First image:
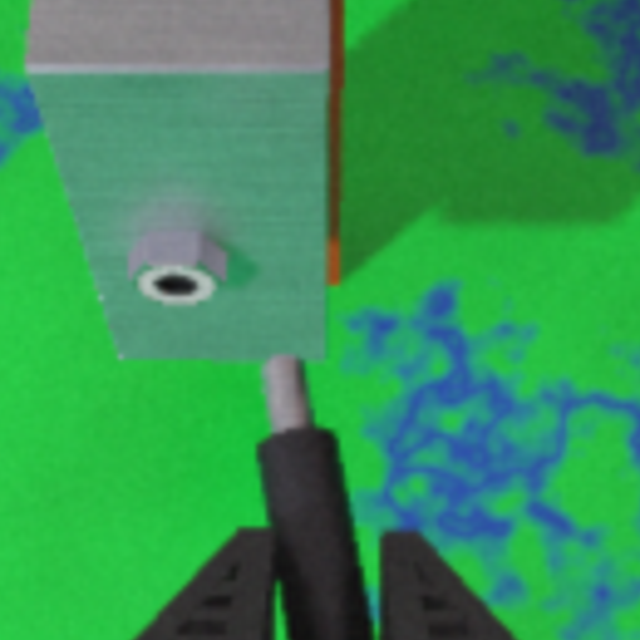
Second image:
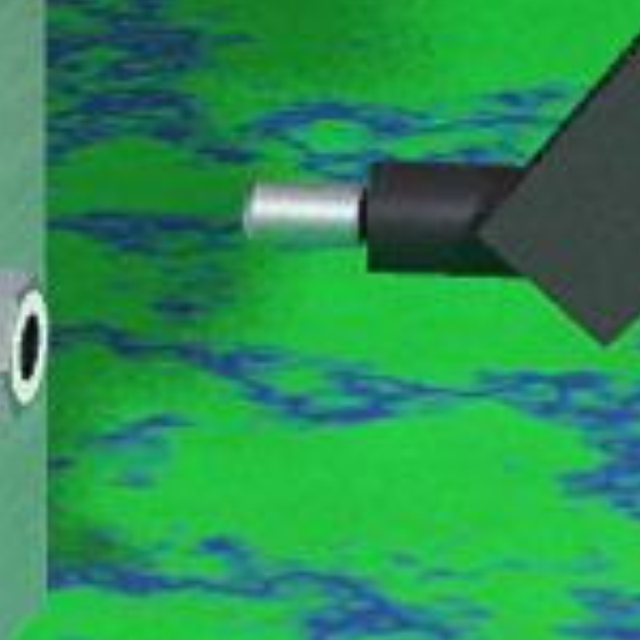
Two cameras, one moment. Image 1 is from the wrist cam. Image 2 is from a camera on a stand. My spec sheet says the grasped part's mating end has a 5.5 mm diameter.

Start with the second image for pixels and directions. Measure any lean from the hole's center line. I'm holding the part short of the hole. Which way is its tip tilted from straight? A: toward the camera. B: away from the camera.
A
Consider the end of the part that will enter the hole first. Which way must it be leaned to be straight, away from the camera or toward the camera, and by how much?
Away from the camera, 10°
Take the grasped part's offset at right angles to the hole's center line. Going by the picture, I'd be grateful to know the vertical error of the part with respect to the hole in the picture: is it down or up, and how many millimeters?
Up, 13.8 mm
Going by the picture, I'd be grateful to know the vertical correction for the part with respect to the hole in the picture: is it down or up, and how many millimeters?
Down, 13.8 mm
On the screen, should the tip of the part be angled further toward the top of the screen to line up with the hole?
Yes
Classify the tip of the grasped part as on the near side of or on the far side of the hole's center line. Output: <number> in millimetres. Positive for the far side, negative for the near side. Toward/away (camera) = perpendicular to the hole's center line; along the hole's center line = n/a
10.5
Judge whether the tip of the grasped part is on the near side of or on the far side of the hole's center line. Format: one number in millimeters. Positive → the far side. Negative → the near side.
10.5
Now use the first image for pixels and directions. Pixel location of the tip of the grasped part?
[282, 361]
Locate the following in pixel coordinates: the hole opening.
[176, 285]
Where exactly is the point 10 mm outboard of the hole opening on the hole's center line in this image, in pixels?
[173, 353]
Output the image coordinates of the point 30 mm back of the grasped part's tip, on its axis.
[323, 596]
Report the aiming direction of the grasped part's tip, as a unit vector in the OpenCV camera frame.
[-0.16, -0.93, 0.34]
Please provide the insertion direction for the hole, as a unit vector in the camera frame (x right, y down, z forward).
[0.02, -0.94, 0.34]
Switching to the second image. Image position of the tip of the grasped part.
[245, 211]
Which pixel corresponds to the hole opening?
[29, 347]
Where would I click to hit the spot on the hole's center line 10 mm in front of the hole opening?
[139, 358]
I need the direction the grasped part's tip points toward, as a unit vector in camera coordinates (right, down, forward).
[-1.00, -0.04, 0.06]
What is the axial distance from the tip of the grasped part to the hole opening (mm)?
15.6 mm
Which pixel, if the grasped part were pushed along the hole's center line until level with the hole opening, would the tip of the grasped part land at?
[77, 195]
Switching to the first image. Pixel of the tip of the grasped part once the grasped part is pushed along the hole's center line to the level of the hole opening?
[284, 248]
